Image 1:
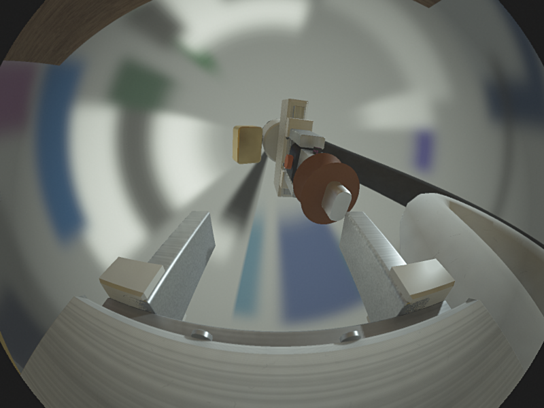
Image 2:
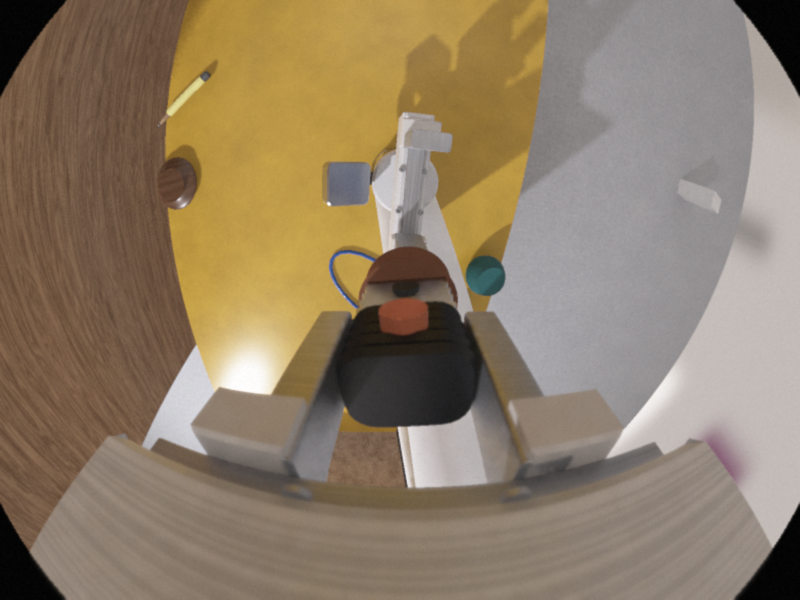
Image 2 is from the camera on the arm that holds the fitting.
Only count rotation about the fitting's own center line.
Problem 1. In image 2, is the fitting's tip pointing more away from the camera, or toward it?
Away
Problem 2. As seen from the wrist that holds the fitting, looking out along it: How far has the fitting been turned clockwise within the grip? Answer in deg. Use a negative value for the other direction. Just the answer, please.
-4
